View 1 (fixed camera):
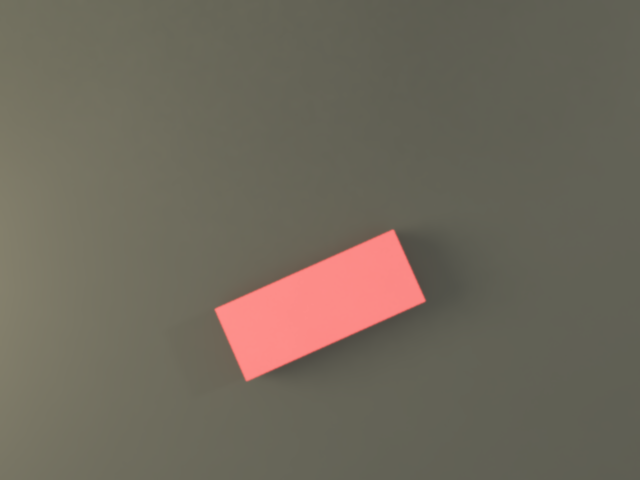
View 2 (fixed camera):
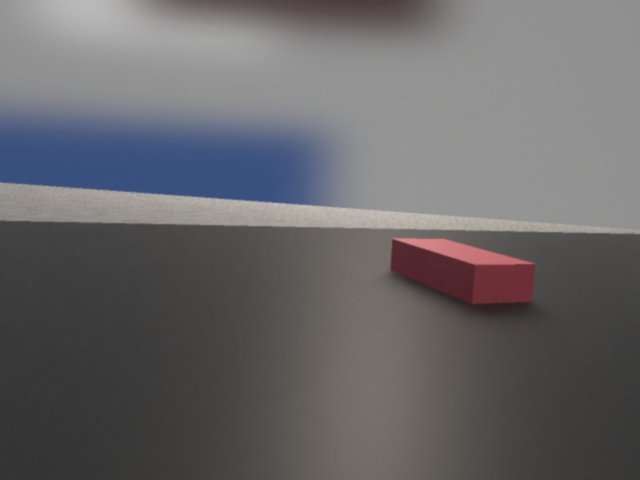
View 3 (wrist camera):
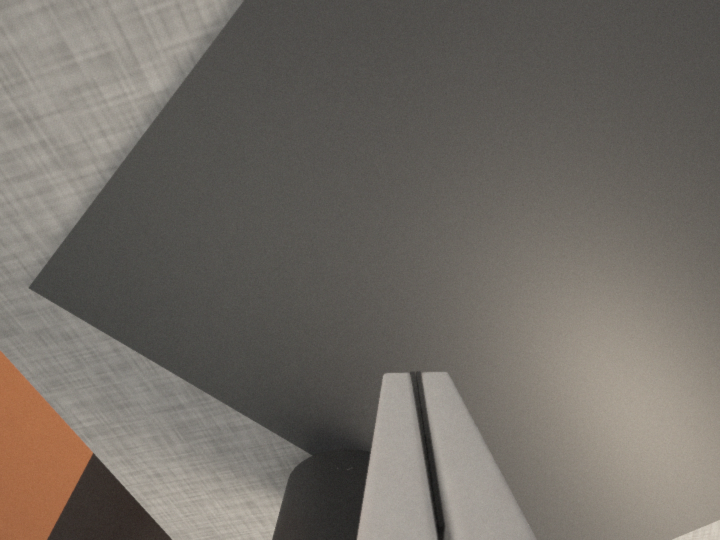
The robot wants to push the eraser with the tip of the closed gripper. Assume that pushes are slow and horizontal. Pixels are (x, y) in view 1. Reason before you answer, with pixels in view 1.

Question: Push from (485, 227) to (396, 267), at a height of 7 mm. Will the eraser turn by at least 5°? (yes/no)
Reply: Center of mass: (320, 304)
Looking along the push, its line passes 1 mm right of the center of mass.
That leaves almost no lever to turn it.
Answer: no
